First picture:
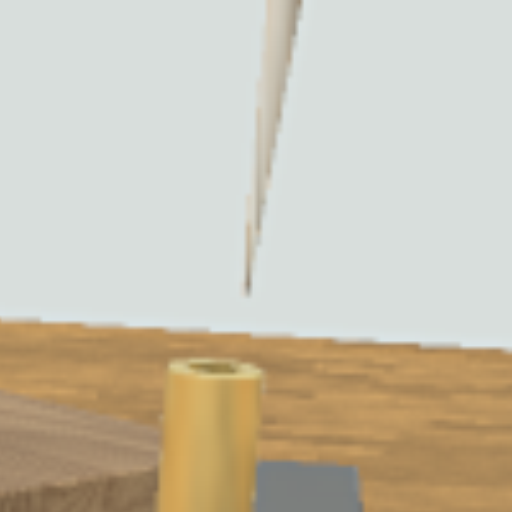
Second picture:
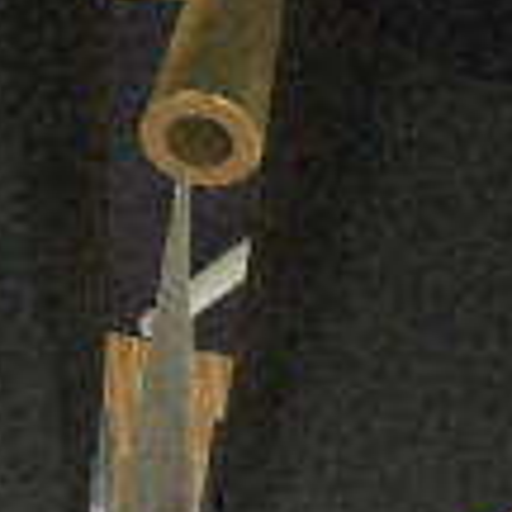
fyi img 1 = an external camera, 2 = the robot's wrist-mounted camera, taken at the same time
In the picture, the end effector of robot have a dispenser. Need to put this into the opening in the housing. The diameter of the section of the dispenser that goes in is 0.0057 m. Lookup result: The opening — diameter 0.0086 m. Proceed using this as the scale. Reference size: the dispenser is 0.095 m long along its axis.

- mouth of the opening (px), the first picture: [214, 368]
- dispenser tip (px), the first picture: [244, 297]
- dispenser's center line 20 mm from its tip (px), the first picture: [260, 173]
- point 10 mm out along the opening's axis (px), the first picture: [219, 305]
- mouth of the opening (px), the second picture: [199, 141]
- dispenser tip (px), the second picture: [184, 168]
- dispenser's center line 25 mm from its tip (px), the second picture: [174, 286]
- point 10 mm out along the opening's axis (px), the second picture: [186, 184]
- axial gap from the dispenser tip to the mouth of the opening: 12 mm
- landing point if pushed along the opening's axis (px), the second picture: [199, 118]
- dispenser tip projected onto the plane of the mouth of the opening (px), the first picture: [239, 369]
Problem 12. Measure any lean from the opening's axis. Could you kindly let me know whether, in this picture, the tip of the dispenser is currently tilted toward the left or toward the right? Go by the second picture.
The tip is tilted toward the left.
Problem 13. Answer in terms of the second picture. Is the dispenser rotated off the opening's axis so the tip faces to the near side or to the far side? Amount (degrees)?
5.0° to the far side
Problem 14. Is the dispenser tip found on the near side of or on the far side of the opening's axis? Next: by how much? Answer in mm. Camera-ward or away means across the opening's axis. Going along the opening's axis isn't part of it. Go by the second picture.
4 mm to the near side
